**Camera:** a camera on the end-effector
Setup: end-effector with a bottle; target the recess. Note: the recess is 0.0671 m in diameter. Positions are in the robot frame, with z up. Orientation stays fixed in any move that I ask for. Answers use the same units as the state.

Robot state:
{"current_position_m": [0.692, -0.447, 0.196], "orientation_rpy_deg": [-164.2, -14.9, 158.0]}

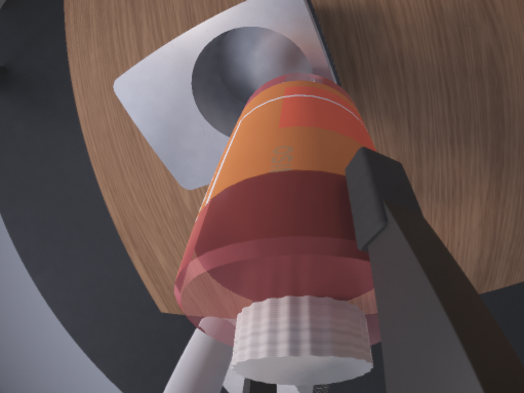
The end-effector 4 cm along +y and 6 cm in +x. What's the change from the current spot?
[0.060, 0.040, 0.000]
